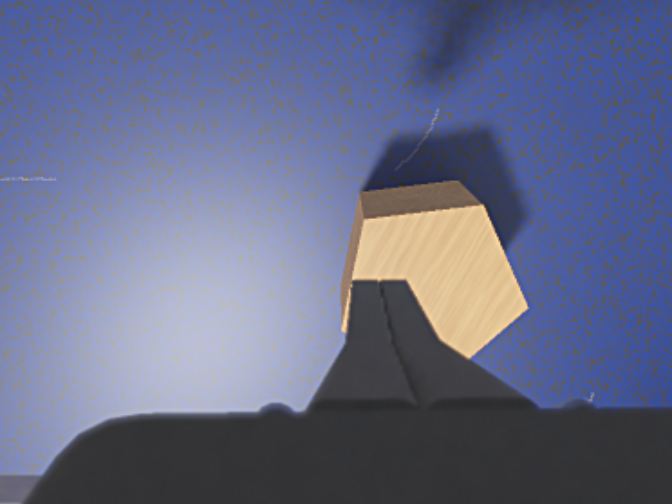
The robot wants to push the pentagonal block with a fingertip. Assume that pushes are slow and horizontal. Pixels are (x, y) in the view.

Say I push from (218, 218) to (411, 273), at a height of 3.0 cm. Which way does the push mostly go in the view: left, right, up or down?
right

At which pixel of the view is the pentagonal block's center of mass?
(422, 269)

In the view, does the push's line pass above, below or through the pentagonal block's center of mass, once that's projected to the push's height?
Through it

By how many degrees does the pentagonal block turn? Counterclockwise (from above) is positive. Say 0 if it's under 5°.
0
